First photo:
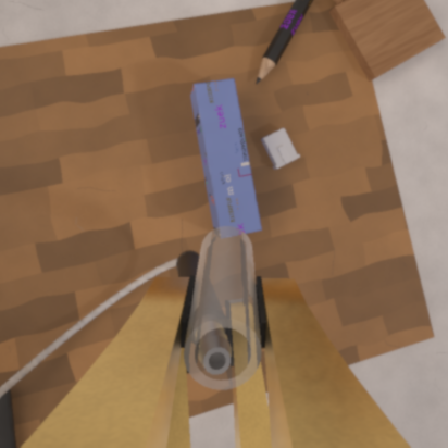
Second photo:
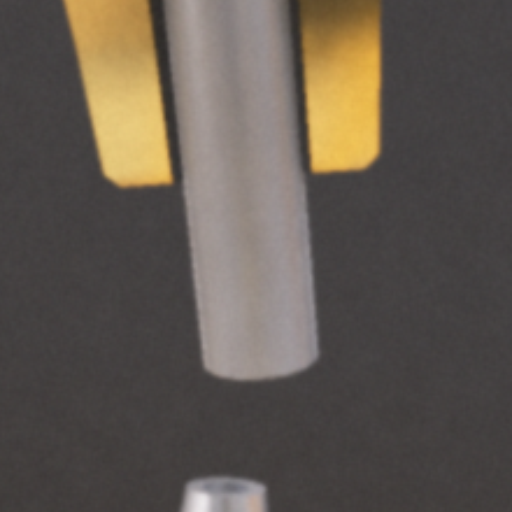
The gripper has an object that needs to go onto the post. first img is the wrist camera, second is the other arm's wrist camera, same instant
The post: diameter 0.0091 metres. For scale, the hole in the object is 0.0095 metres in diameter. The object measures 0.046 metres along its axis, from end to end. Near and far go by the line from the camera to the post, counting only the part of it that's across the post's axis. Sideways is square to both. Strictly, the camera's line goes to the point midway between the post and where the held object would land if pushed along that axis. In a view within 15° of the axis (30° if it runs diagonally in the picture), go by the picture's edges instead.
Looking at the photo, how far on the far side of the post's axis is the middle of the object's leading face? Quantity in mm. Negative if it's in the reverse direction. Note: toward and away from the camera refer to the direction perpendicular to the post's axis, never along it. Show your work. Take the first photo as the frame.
The first photo: leading end at (226, 250), post at (217, 360)
The second photo: leading end at (261, 361), post at (226, 487)
Let g be the gap along the axis, d the offset away from the first photo's camera, and s the offset to the right in the first photo
s ≈ 12.9 mm
In the first photo it looks -23.7 mm out along the axis: 0.36 g + 0.93 d - 0.11 s = -23.7
In the second photo it looks 14.6 mm out along the axis: 0.97 g - 0.22 d + 0.08 s = 14.6
Solving: g = 7.9 mm, d = -27.0 mm
Answer: -27.0

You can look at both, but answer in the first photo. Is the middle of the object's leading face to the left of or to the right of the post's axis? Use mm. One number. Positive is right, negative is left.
12.9

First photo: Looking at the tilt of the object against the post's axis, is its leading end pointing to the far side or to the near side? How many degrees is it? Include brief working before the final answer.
Leading end at (226, 250)
30 mm back along its center line: (224, 307)
If it were straight, that would be at (245, 276)
The difference has a component of 19.5 px to the far side
At about 5.01 px/mm, that's 19.5 / 5.01 = 3.9 mm
Its rear end leans asin(3.9 / 30) = 7° that way, so its leading end points to the near side
Answer: 7° to the near side

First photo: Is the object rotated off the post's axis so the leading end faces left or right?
right
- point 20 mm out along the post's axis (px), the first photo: (226, 394)
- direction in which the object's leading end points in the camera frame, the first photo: [-0.08, -0.14, 0.99]
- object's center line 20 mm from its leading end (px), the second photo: (244, 187)
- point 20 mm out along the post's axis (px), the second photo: (237, 264)
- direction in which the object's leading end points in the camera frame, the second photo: [0.08, 0.94, 0.34]
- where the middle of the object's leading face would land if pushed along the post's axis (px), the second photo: (257, 428)
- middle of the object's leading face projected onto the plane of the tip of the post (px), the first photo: (223, 245)

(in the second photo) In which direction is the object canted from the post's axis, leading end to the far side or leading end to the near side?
far side

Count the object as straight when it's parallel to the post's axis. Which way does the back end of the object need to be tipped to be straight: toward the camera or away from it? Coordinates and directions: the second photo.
The back end needs to be tipped away from the camera.

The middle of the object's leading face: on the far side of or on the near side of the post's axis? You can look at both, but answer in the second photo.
far side
